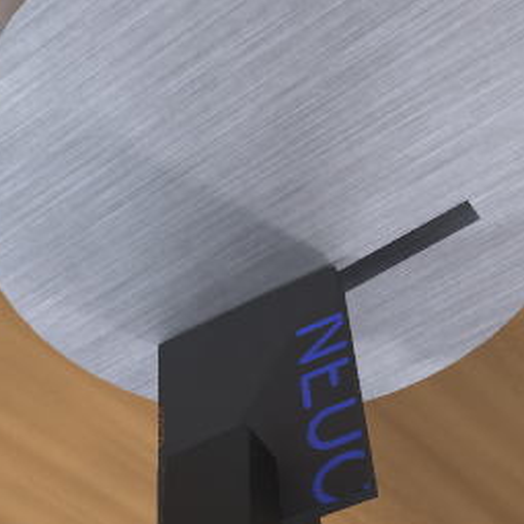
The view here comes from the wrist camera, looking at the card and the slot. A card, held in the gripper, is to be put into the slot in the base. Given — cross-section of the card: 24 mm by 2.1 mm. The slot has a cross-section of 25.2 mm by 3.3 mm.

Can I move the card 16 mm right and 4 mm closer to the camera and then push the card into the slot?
Not yet. Tilt the card's tail end 4° closer to the camera, pivoting on its leading end. Turn it 5° counterclockwise, as seen from its tail end. Then make that move, and slide it straight in.
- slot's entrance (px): [376, 263]
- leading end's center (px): [247, 310]
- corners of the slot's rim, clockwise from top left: [277, 304], [467, 199], [480, 218], [292, 321]
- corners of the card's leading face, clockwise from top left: [158, 343], [333, 263], [341, 275], [167, 353]
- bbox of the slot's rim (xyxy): [277, 199, 480, 321]
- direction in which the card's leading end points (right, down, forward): [0.00, -0.70, 0.72]
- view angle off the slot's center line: 38°
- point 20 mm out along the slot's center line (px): [403, 381]
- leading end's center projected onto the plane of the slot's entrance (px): [247, 307]
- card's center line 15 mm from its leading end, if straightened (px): [254, 397]
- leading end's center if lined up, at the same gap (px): [376, 266]
